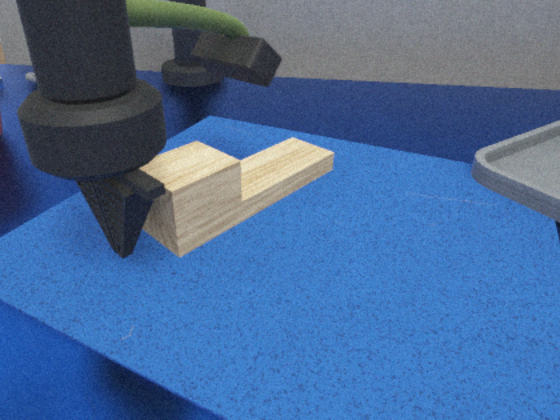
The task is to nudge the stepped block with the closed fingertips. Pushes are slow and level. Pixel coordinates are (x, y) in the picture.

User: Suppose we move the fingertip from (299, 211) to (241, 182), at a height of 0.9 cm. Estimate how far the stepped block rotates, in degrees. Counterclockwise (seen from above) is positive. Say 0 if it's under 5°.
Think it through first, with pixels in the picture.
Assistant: In the picture, it goes mostly left.
The center of mass is at (226, 185). Projected to the push's height, it's at (226, 195).
The push's line passes above the center of mass.
Pushing left, above the center of mass, turns it counterclockwise.
Answer: 31
